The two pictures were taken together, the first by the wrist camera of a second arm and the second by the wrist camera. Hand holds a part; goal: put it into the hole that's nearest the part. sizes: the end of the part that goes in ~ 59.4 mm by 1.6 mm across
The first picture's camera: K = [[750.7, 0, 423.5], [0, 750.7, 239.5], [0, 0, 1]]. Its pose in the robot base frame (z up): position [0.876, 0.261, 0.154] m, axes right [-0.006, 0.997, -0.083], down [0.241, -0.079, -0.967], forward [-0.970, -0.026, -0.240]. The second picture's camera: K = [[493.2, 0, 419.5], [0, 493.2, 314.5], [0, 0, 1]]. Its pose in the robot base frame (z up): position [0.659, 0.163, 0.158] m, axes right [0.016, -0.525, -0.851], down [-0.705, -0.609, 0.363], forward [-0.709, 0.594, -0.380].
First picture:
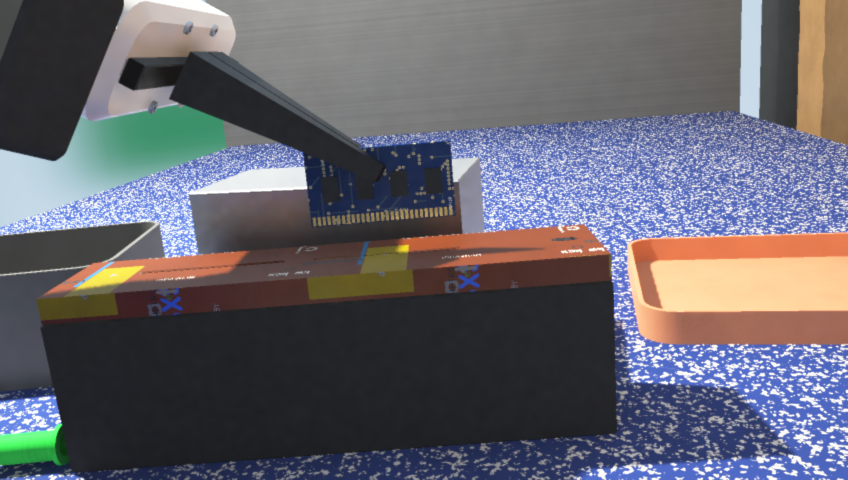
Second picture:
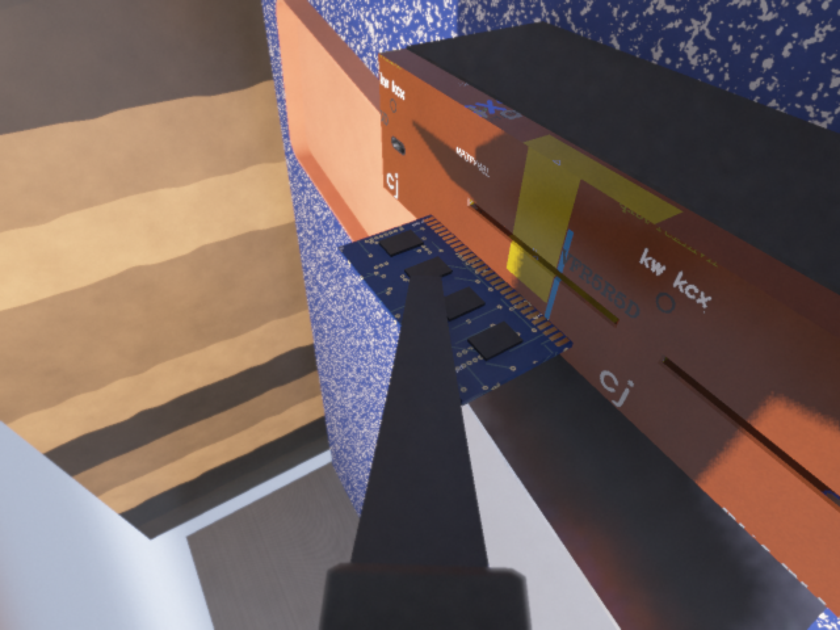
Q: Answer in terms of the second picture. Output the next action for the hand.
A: It's lined up and straight, so push it straight in.

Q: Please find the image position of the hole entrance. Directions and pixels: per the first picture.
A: (387, 253)

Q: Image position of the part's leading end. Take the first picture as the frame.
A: (383, 221)

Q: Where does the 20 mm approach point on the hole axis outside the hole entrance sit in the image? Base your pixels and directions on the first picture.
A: (382, 206)

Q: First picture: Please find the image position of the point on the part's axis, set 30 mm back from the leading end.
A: (376, 148)

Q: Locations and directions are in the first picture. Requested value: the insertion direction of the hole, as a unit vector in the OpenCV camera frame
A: [0.08, 0.97, 0.24]

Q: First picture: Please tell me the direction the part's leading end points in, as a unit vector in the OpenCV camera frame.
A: [0.08, 0.97, 0.23]

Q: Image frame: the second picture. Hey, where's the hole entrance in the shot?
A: (532, 254)

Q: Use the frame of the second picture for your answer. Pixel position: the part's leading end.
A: (492, 271)

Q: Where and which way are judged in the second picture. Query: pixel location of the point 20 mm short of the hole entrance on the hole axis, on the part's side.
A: (473, 279)

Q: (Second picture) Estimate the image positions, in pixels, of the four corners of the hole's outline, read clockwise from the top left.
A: (469, 200), (615, 318), (612, 324), (469, 206)

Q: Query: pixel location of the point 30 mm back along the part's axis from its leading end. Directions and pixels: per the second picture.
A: (393, 314)

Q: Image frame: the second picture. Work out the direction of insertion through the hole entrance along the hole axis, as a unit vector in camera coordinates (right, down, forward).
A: [0.85, -0.36, 0.38]

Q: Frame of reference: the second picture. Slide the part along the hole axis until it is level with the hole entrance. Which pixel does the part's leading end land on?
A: (532, 255)

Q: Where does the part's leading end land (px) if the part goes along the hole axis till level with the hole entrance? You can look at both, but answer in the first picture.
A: (387, 253)

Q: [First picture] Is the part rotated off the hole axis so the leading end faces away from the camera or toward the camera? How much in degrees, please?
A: Toward, 0.8°
